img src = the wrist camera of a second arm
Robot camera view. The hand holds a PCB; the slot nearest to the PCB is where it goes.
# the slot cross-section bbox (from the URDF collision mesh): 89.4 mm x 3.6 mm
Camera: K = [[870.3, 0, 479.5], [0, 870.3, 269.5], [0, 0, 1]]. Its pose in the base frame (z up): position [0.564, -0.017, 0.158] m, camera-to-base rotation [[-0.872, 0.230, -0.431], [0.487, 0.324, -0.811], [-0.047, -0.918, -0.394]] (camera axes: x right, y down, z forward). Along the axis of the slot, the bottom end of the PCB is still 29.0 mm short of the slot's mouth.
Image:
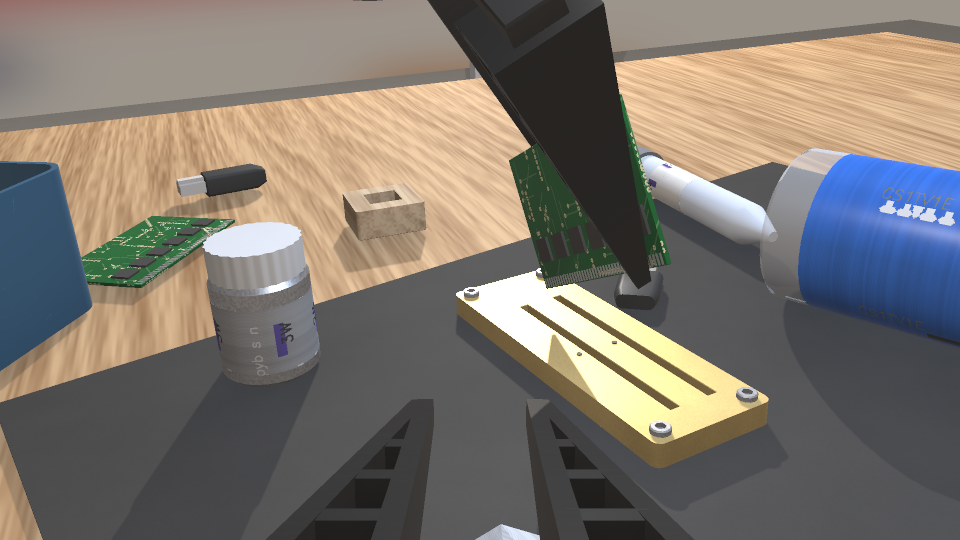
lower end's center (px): [600, 278]
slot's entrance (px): [590, 350]
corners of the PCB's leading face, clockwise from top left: [548, 288], [552, 287], [667, 264], [663, 265]
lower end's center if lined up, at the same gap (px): [590, 275]
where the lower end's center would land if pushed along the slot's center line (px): [599, 353]
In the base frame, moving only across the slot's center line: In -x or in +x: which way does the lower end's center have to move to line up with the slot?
+x
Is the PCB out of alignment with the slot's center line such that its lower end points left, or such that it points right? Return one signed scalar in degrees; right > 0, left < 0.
16.6
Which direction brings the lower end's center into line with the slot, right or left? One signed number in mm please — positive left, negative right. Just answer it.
3.3
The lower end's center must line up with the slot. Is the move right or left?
left
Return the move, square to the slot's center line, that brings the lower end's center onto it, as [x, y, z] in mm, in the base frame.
[1.4, -3.7, 0.0]
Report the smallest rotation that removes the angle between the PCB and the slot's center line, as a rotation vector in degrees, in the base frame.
[-27, -1, 0]
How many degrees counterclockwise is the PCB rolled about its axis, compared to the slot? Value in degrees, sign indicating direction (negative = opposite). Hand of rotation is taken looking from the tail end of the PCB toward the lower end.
-5.1
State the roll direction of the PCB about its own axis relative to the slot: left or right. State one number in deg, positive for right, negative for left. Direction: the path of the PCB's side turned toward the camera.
-5.1
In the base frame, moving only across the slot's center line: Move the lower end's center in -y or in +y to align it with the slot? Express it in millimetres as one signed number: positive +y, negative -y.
-3.7
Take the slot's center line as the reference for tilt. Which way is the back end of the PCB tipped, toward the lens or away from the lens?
Away from the lens
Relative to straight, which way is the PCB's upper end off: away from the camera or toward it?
Its upper end is off away from the camera.
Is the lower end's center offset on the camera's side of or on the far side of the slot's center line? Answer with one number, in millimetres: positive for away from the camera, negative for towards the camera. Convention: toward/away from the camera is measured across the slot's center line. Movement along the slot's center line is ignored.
-2.1
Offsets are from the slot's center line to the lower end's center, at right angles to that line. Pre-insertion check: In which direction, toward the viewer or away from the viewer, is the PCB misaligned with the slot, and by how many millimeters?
Toward the viewer, 2.1 mm
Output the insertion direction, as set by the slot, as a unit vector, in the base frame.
[0.00, 0.00, -1.00]
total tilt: 26.8°
